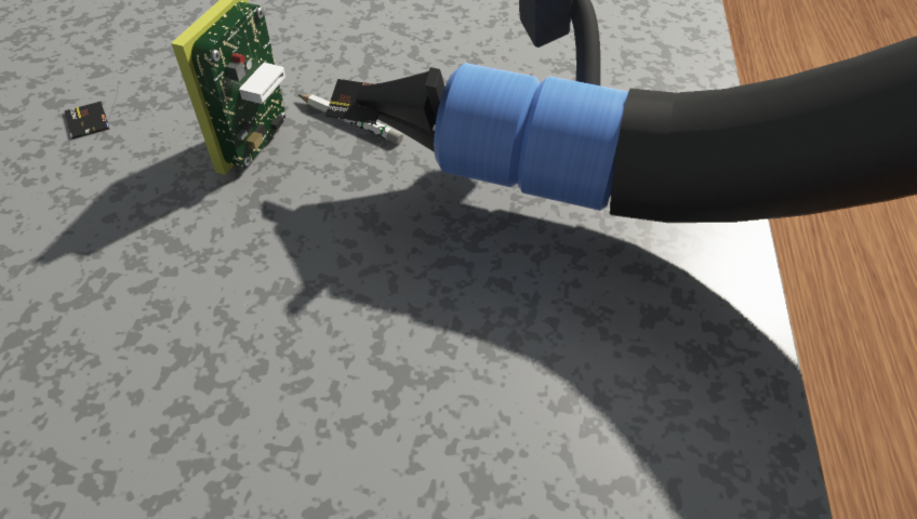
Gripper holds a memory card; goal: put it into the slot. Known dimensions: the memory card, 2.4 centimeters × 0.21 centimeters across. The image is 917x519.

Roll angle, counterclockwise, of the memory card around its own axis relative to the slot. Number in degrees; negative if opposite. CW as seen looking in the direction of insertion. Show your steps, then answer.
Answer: Across its leading end, its midline runs from (325, 115) to (338, 79)
Matched to the slot, that would run from (322, 109) to (340, 86)
So it's rolled about 26° counterclockwise
=> +26
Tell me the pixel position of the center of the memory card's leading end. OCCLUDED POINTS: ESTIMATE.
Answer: (331, 97)
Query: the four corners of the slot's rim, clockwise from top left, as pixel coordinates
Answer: (282, 71), (283, 76), (263, 99), (262, 94)
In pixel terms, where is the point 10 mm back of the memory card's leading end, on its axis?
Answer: (347, 99)
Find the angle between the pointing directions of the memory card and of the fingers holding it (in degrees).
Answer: 6
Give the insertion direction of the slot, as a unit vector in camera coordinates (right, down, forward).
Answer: [-0.95, -0.26, 0.20]
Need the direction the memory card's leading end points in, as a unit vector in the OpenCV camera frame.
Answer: [-0.94, -0.20, 0.27]
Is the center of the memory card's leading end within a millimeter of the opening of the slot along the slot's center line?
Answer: No
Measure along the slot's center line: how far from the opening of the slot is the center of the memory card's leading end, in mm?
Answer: 39.7 mm
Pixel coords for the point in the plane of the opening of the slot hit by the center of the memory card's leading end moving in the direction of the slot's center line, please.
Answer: (271, 83)
